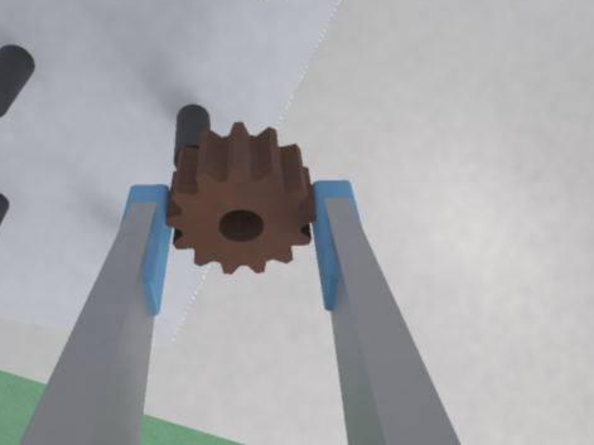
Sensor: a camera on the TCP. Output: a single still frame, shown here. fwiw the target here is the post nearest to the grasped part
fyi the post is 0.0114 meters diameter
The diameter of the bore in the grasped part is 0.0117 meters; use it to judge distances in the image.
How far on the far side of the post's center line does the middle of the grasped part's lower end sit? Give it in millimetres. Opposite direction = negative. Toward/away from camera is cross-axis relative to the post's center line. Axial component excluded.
0
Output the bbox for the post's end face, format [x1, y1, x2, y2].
[173, 144, 211, 177]
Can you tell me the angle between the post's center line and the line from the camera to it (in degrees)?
33
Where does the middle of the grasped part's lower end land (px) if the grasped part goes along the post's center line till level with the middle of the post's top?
(238, 158)
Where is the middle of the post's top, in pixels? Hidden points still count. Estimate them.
(192, 161)
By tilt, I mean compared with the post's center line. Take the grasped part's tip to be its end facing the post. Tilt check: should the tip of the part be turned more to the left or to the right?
left
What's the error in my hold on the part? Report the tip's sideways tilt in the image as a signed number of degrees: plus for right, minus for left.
4°
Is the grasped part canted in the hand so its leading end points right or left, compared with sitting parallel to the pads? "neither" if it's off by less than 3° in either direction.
neither
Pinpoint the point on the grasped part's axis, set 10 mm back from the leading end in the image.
(241, 202)
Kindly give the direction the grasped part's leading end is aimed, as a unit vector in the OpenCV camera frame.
[-0.02, -0.64, 0.77]
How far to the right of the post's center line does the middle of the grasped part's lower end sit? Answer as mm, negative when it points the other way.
14
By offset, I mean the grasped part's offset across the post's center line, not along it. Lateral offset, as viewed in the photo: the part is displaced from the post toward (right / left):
Right
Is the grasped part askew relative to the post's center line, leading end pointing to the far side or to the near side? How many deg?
5° to the near side
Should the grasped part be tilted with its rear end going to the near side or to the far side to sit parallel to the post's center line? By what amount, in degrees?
5° to the near side
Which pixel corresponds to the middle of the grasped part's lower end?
(241, 178)
